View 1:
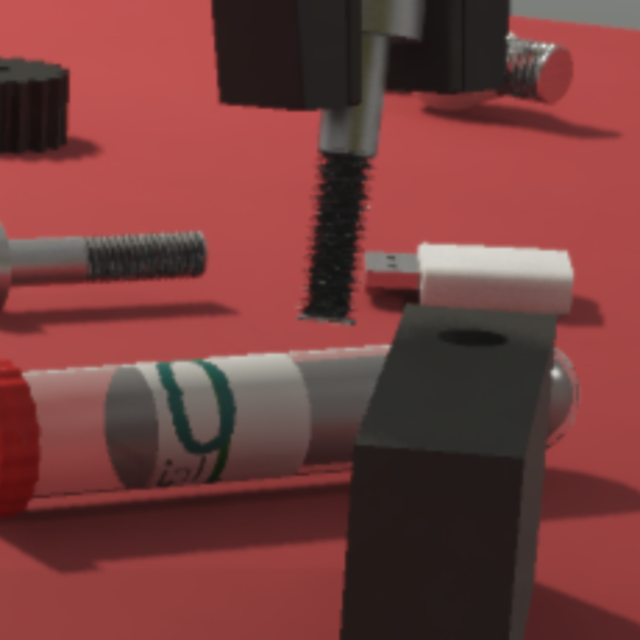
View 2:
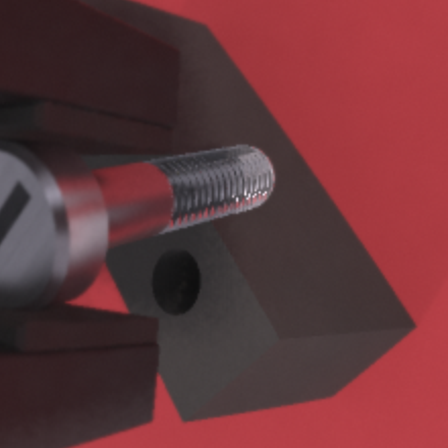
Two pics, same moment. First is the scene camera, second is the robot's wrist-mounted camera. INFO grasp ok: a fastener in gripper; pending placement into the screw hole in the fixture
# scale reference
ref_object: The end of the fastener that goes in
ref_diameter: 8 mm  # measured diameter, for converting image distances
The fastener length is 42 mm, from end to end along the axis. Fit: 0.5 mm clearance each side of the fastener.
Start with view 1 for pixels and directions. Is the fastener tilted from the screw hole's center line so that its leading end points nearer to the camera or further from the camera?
Nearer
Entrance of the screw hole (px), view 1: (472, 338)
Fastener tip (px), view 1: (326, 322)
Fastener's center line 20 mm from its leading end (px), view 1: (345, 163)
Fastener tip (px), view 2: (248, 176)
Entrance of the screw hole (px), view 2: (175, 281)
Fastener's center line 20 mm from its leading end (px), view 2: (151, 198)
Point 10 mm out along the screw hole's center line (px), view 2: (120, 280)
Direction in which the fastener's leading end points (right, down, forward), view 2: [0.69, -0.08, 0.72]
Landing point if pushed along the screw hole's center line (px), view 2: (253, 177)
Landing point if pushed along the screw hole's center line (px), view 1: (325, 330)
